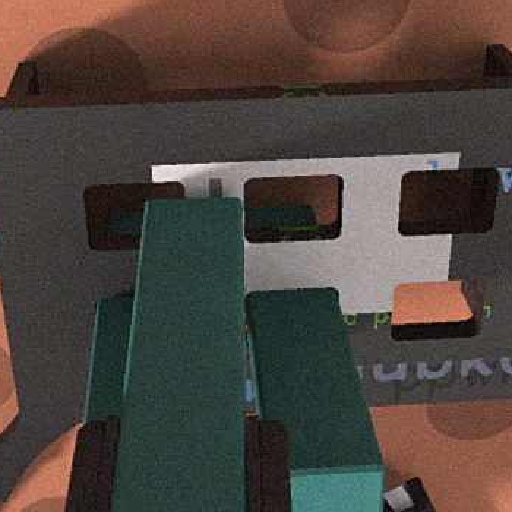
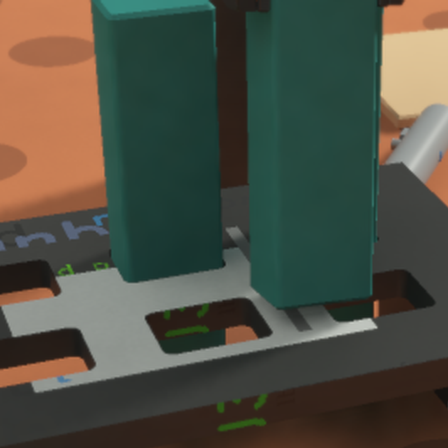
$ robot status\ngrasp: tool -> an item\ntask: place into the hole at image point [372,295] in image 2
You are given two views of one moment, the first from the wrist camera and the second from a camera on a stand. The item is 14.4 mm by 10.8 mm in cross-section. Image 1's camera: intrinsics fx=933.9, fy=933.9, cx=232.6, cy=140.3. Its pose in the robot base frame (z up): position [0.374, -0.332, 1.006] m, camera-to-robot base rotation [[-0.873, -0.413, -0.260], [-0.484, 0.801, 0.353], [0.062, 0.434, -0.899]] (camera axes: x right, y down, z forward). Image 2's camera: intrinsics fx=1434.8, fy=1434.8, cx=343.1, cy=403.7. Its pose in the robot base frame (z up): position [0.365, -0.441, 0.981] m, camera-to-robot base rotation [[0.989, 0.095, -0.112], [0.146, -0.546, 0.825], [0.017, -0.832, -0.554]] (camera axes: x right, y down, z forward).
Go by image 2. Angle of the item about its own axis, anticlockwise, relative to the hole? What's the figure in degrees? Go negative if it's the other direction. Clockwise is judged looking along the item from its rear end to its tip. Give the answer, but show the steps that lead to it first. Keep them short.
Across its tip, its midline runs from (265, 299) to (354, 288)
Matched to the hole, that would run from (265, 299) to (355, 289)
So it's rolled about 1° anticlockwise
=> +1

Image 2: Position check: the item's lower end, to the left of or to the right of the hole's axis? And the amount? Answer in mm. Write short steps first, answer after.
Tip at (310, 294), hole at (372, 295)
Gap along the axis ≈ 1.5 mm
Pushed straight in, it lands at (310, 303)
Its miss has a component of 61.8 px to the left
Scale that way ≈ 7.17 px/mm
Offset = 61.8 / 7.17 = 8.6 mm
=> Left, 8.6 mm

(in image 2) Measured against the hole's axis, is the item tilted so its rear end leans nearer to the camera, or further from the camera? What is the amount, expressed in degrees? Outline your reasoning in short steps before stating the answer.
If it were straight, the item would be seen about 61° from end-on
It's seen about 72° from end-on
Its rear end leans 72 - 61 = 11° further from the camera, so its tip points nearer to the camera
=> Further, 11°

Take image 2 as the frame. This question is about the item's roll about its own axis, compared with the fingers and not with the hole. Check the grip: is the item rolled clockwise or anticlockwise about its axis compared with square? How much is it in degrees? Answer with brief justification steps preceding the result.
Across its tip, its midline runs from (265, 299) to (354, 288)
Square in the fingers, that would run from (265, 299) to (355, 289)
So it's rolled about 1° anticlockwise
=> Anticlockwise, 1°
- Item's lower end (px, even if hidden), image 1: (195, 223)
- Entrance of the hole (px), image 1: (136, 216)
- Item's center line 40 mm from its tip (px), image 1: (184, 450)
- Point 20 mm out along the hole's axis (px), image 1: (131, 293)
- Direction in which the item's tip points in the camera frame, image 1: [0.00, -0.59, 0.80]
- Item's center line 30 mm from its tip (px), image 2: (310, 74)
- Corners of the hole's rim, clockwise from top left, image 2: (307, 285), (405, 267), (439, 305), (337, 324)
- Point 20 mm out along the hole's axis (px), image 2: (376, 163)
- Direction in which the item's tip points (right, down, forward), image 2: [-0.01, 0.92, 0.38]
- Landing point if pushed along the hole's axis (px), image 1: (195, 218)

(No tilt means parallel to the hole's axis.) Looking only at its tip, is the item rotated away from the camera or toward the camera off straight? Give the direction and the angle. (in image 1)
Toward the camera, 11°

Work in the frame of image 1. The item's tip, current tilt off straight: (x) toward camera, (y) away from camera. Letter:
x
